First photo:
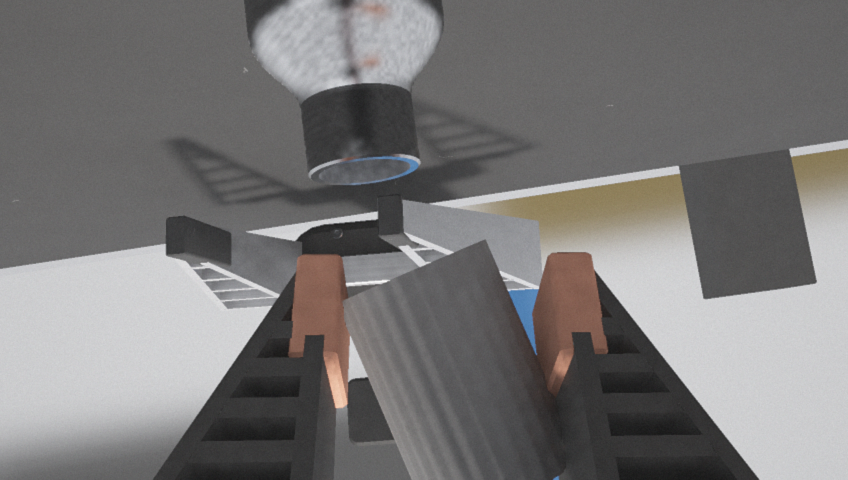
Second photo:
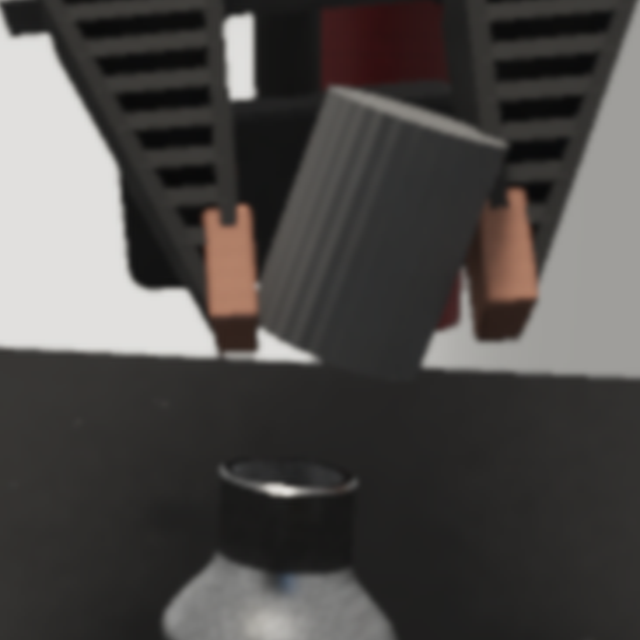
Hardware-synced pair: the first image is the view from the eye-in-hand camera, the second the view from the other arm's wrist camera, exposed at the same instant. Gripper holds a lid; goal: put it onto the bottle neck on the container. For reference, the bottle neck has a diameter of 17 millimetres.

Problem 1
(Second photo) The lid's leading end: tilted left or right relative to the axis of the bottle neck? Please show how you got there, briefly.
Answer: Leading end at [332, 343]
30 mm back along its center line: [413, 126]
If it were straight, that would be at [345, 113]
The difference has a component of 68.1 px right
At about 8.17 px/mm, that's 68.1 / 8.17 = 8.3 mm
Its tail end leans asin(8.3 / 30) = 16° that way, so its leading end points left
So: left
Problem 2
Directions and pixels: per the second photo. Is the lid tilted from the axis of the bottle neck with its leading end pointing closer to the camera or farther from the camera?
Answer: farther
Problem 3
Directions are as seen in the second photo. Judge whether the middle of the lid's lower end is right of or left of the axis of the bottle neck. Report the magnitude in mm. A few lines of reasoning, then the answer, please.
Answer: Leading end at [332, 343], bottle neck at [288, 473]
Gap along the axis ≈ 16.3 mm
Pushed straight on, it lands at [324, 466]
Its miss has a component of 36.4 px right
Scale that way ≈ 7.95 px/mm
Offset = 36.4 / 7.95 = 4.6 mm
So: right, 4.6 mm
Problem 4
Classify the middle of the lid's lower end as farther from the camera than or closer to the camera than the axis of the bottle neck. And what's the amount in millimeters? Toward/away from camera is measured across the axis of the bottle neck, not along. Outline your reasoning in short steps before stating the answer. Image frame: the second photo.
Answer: The second photo: leading end at [332, 343], bottle neck at [288, 473]
The first photo: leading end at [411, 271], bottle neck at [365, 171]
Let g be the gap along the axis, d the offset away from the second photo's camera, and s the offset to the right in the second photo
s ≈ 4.6 mm
In the second photo it looks 17.1 mm out along the axis: 0.97 g + 0.24 d = 17.1
In the first photo it looks 14.6 mm out along the axis: 0.97 g - 0.24 d + 0.01 s = 14.6
Solving: g = 16.3 mm, d = 5.3 mm
So: farther, 5.3 mm
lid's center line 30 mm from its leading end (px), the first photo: [496, 469]
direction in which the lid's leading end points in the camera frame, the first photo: [-0.40, -0.92, 0.04]
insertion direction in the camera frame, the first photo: [-0.13, -0.98, 0.14]
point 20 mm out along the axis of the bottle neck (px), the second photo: [296, 319]
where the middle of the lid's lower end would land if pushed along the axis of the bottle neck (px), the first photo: [396, 159]
